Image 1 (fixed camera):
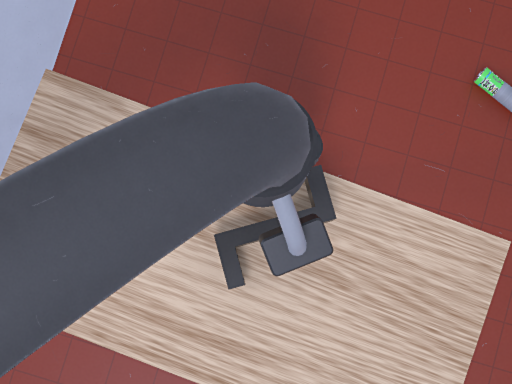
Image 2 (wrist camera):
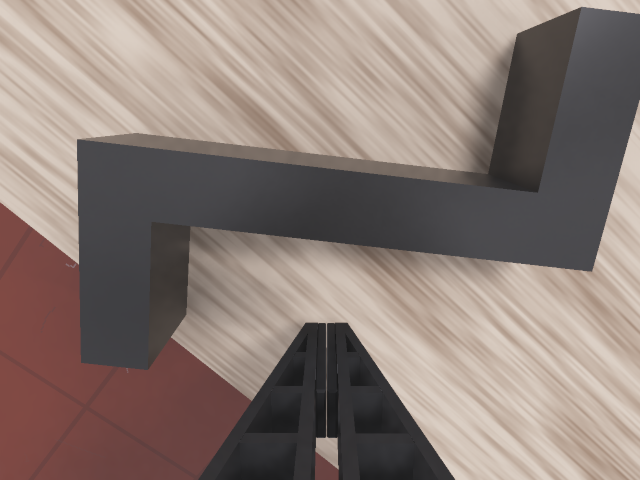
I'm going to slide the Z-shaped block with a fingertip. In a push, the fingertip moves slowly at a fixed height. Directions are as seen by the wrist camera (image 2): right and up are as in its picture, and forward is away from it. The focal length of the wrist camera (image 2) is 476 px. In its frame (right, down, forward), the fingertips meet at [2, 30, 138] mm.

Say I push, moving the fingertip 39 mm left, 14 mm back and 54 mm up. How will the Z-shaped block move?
It slides, and turns clockwise by about 20° (seen from above).
